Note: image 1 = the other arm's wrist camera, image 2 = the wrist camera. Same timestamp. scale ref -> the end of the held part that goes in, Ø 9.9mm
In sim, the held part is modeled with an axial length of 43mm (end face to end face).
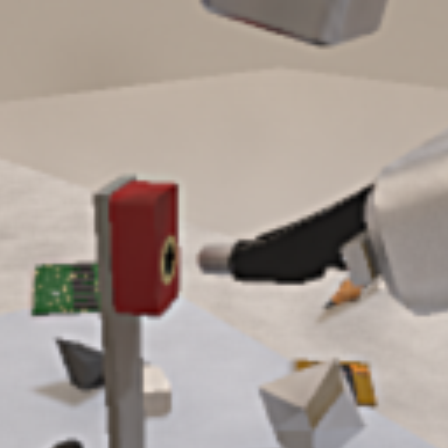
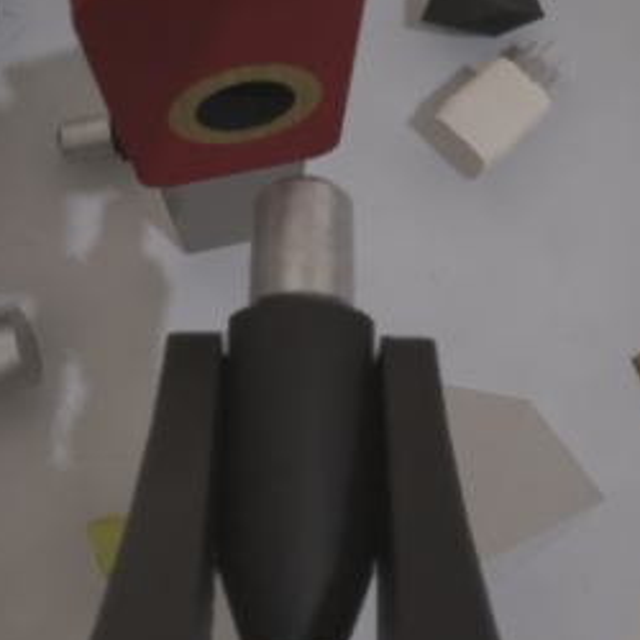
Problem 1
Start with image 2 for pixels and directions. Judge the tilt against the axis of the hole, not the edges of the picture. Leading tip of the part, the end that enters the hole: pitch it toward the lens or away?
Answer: Toward the lens
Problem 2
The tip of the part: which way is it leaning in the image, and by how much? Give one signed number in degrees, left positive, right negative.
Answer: -13.0°
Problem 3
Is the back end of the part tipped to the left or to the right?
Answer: left
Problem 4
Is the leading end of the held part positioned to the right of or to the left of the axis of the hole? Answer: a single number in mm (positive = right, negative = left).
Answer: 3.7
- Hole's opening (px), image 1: [169, 259]
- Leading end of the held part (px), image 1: [202, 259]
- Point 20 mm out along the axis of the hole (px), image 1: [226, 265]
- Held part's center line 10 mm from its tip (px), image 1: [228, 260]
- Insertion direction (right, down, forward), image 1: [-0.95, -0.14, 0.28]
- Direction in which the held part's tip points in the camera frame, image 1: [-0.84, -0.14, 0.53]
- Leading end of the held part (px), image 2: [303, 192]
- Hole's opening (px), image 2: [245, 106]
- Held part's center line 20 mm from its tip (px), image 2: [299, 389]
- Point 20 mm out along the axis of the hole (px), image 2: [286, 289]
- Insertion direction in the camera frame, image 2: [-0.21, -0.95, 0.22]
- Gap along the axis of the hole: 10.6 mm
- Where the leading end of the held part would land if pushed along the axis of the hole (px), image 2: [281, 100]
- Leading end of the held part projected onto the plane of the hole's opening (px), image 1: [172, 256]
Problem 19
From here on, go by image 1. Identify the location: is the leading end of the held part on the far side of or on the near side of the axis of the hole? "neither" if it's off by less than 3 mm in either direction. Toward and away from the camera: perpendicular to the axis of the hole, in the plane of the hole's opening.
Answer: Far side
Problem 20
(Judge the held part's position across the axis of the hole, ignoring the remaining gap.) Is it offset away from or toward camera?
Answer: Away
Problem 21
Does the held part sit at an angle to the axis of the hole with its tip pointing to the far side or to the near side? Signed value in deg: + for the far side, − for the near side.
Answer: 15.5
